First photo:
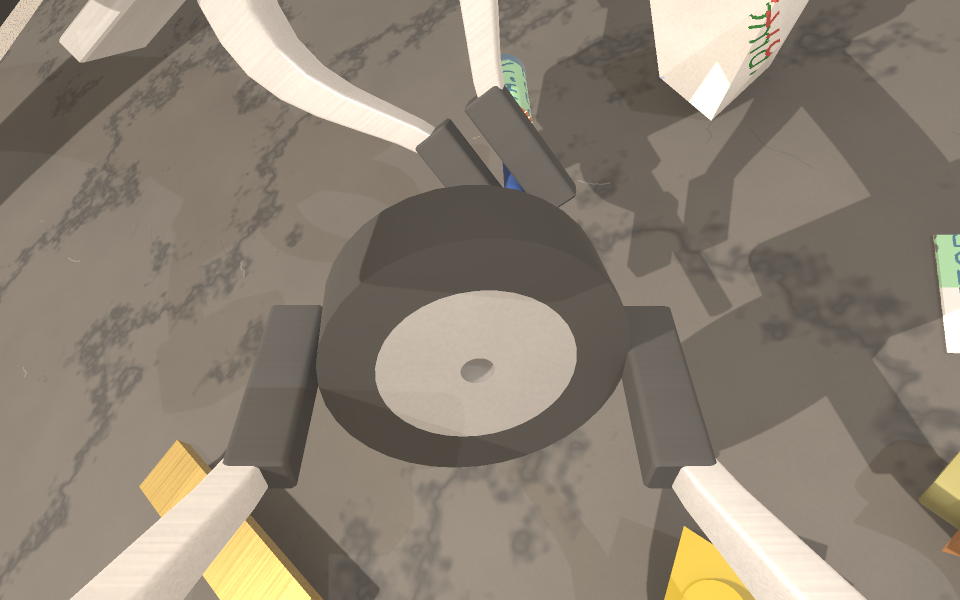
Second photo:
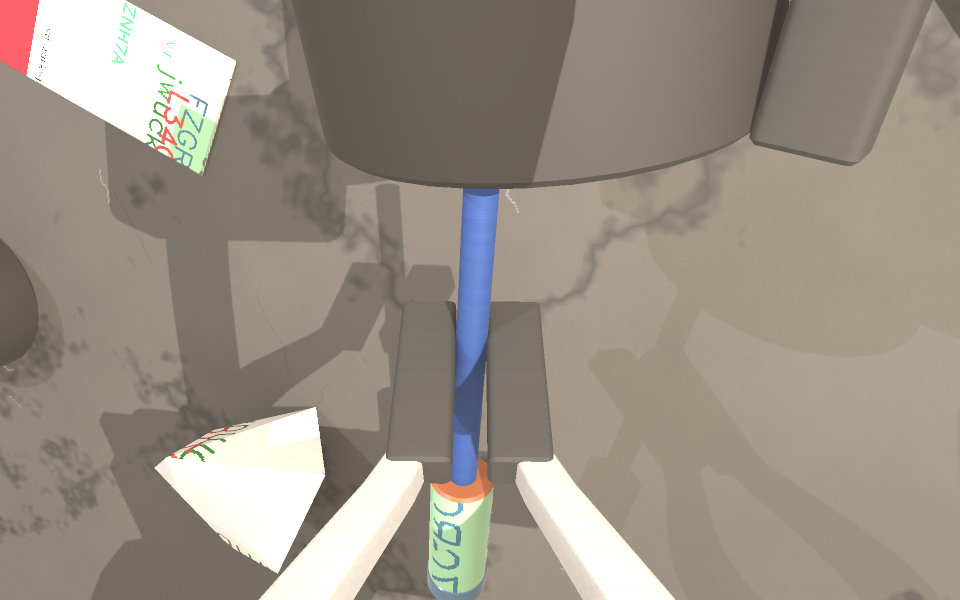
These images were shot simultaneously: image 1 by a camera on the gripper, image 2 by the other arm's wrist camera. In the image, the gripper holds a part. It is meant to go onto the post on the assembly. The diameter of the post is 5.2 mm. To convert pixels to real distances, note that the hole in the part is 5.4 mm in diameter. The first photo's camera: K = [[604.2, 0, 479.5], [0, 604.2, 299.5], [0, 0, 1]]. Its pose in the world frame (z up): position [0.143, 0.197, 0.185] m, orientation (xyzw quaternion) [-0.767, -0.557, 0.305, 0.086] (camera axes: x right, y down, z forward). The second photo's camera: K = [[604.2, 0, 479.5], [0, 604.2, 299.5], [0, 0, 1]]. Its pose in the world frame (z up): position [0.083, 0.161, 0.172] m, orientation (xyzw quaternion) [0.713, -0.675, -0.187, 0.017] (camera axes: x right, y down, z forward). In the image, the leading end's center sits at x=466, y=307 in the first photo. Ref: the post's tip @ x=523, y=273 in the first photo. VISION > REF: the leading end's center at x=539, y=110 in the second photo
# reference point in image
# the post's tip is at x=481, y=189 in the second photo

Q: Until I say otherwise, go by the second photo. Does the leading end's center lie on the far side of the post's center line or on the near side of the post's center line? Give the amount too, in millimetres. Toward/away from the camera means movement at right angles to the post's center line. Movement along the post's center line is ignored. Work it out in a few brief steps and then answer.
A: The second photo: leading end at x=539, y=110, post at x=481, y=189
The first photo: leading end at x=466, y=307, post at x=523, y=273
Let g be the gap along the axis, d the offset away from the second photo's camera, and s the offset to the right in the second photo
s ≈ 6.6 mm
In the second photo it looks 9.4 mm out along the axis: 0.94 g + 0.35 d - 0.01 s = 9.4
In the first photo it looks -10.6 mm across the axis (right is positive): 0.46 d - 0.89 s = -10.6
Solving: g = 13.9 mm, d = -10.3 mm
Final answer: near side, 10.3 mm
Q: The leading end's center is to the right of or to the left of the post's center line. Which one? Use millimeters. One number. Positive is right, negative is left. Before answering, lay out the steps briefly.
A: Leading end at x=539, y=110, post at x=481, y=189
Gap along the axis ≈ 14.0 mm
Pushed straight on, it lands at x=527, y=222
Its miss has a component of 48.6 px right
Scale that way ≈ 7.4 px/mm
Offset = 48.6 / 7.4 = 6.6 mm
Final answer: 6.6
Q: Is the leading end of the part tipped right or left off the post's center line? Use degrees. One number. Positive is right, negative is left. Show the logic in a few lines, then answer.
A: Leading end at x=539, y=110
10 mm back along its center line: x=534, y=16
If it were straight, that would be at x=549, y=15
The difference has a component of 15.0 px left
At about 9.34 px/mm, that's 15.0 / 9.34 = 1.6 mm
Its rear end leans asin(1.6 / 10) = 9° that way, so its leading end points right
Final answer: 9
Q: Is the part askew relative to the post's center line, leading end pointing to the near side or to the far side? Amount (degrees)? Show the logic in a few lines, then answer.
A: If it were straight, the part would be seen about 77° from end-on
It's seen about 75° from end-on
Its rear end leans 77 - 75 = 2° to the near side, so its leading end points to the far side
Final answer: far side, 2°
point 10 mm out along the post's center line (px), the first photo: x=526, y=309
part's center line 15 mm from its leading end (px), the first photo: x=477, y=367
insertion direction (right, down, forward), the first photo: [-0.01, -0.71, 0.70]
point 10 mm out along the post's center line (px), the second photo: x=485, y=118
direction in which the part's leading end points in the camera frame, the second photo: [0.10, 0.85, 0.52]
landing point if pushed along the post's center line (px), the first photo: x=466, y=255
